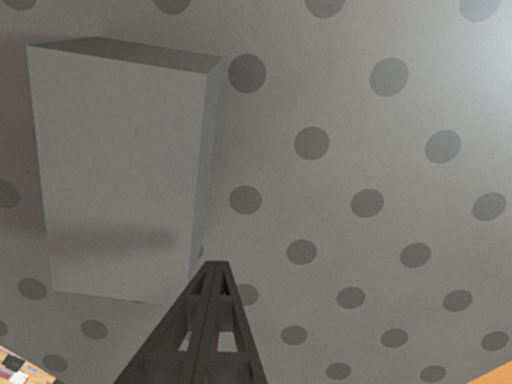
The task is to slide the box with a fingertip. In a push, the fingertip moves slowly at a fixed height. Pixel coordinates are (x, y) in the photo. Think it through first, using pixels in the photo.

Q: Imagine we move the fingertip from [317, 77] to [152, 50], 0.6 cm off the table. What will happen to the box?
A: Center of mass: [140, 170]
Looking along the push, its line passes 5.2 cm right of the center of mass.
Pushing on the right turns it counterclockwise.
Answer: It slides, and turns counterclockwise by about 35° (seen from above).
